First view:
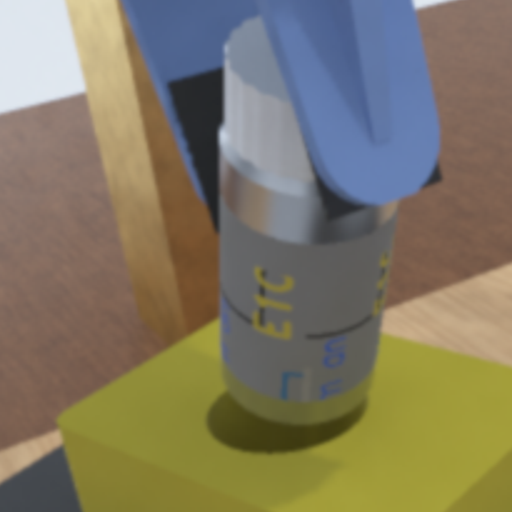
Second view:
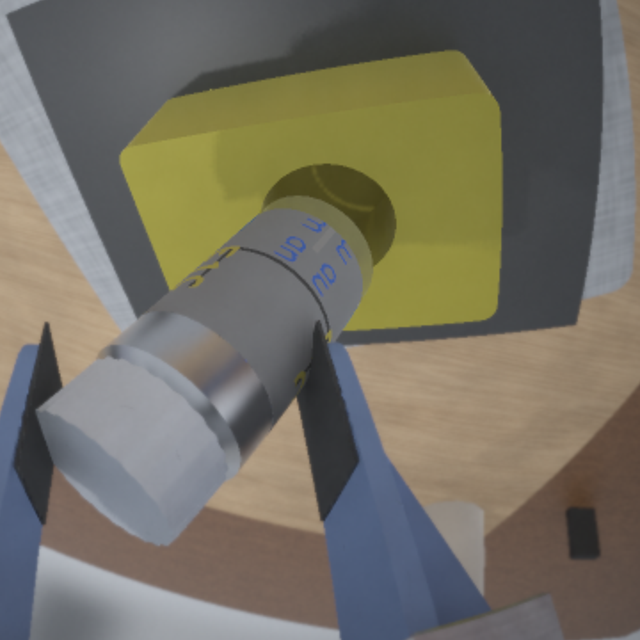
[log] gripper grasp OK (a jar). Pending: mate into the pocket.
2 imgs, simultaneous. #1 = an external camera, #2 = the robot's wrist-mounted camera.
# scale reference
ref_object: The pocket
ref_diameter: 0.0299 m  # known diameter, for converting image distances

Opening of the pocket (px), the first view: (287,407)
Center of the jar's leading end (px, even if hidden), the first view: (297,374)
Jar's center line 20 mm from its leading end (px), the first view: (302,291)
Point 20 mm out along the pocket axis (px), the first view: (270,310)
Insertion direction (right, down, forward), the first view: [0.12, 0.86, 0.50]
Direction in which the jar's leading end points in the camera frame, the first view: [-0.08, 0.68, 0.73]
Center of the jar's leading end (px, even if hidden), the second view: (314,251)
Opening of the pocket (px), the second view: (327,226)
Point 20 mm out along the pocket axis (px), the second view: (319,285)
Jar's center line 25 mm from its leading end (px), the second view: (252,322)
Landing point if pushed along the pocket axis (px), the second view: (317,232)
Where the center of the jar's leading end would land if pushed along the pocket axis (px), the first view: (302,407)

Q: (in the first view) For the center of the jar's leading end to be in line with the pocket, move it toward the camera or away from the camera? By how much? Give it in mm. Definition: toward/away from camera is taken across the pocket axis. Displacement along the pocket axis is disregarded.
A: 0.7 mm away

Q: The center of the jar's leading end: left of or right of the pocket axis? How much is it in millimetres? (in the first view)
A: 2.8 mm right

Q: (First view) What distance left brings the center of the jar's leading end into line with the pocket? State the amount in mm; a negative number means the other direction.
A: 2.8

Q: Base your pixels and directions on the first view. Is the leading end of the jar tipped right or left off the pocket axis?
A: Left

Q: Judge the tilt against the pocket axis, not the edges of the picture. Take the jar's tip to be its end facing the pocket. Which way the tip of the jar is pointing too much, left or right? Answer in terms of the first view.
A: It points too much to the left.

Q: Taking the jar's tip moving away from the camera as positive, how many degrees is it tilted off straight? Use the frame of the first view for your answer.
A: 18°

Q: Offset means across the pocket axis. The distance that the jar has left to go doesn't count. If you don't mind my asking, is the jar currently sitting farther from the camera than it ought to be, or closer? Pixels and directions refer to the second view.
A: farther
